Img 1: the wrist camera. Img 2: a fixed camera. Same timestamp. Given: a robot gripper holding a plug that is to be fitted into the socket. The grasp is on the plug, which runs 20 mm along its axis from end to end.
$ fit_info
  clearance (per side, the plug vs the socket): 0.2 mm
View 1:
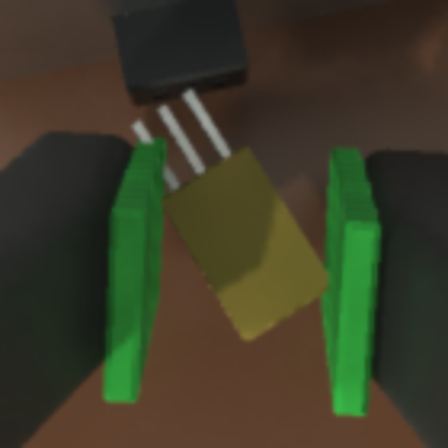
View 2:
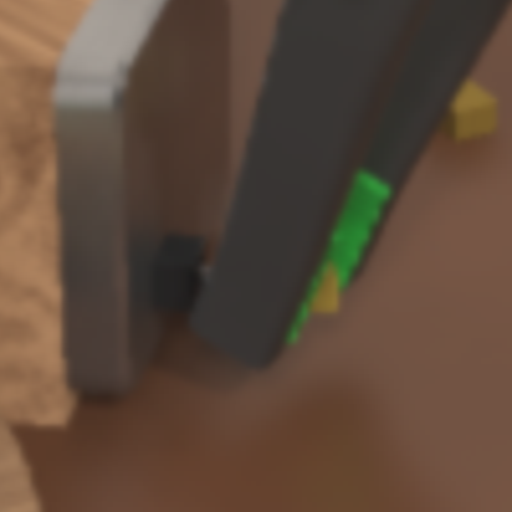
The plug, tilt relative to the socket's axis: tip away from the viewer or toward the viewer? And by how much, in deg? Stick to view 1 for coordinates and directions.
toward, 2°
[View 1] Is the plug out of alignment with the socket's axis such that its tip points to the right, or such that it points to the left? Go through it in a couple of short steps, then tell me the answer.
Tip at (162, 110)
20 mm back along its center line: (287, 311)
If it were straight, that would be at (209, 344)
The difference has a component of 83.1 px to the right
At about 12.05 px/mm, that's 83.1 / 12.05 = 6.9 mm
Its back end leans asin(6.9 / 20) = 20° that way, so its tip points to the left
Final answer: left
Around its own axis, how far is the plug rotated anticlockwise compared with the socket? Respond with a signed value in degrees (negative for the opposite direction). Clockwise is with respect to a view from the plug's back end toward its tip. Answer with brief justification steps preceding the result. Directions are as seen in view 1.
Across its tip, its midline runs from (133, 127) to (191, 92)
Matched to the socket, that would run from (133, 127) to (191, 92)
So it's rolled about 0°
Final answer: 0
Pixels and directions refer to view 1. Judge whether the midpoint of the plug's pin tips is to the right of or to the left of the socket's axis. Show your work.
Tip at (162, 110), socket at (189, 88)
Gap along the axis ≈ 1.2 mm
Pushed straight in, it lands at (159, 96)
Its miss has a component of 30.8 px to the left
Scale that way ≈ 11.63 px/mm
Offset = 30.8 / 11.63 = 2.6 mm
Final answer: left
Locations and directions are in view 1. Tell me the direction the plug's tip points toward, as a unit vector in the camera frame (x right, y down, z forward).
[-0.53, -0.83, 0.18]
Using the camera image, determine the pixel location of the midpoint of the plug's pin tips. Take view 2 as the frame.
(204, 287)
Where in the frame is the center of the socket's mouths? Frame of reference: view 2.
(200, 274)
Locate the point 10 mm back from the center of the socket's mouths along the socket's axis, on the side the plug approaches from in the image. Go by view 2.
(263, 279)
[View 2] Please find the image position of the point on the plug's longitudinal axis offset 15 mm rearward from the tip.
(299, 282)
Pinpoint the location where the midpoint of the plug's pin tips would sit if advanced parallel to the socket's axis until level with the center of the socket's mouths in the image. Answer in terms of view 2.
(196, 287)
